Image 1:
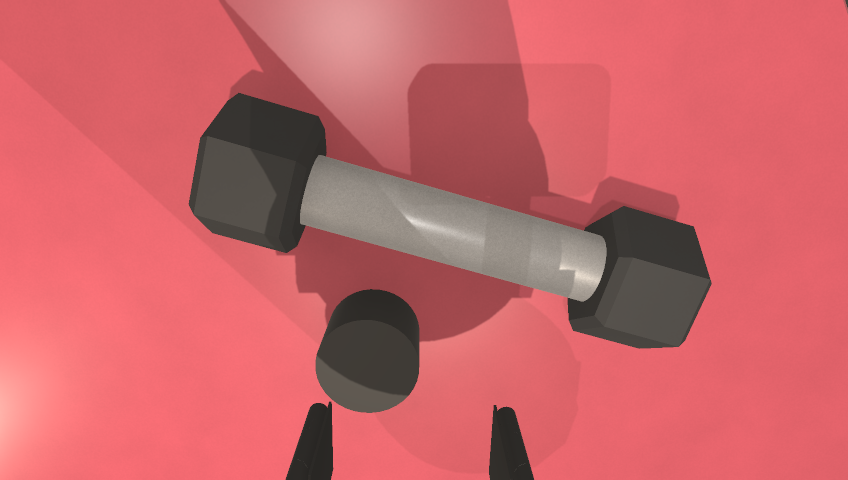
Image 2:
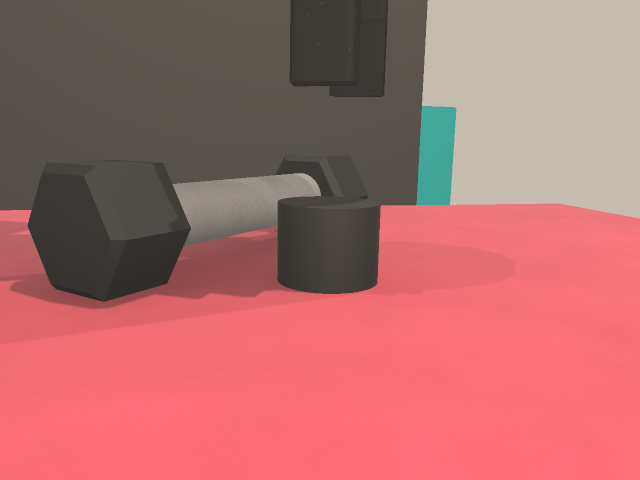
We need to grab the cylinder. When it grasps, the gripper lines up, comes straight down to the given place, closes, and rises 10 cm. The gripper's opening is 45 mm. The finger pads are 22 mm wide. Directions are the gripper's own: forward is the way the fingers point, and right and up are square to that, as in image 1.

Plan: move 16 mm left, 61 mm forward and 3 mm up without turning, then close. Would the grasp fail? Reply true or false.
false
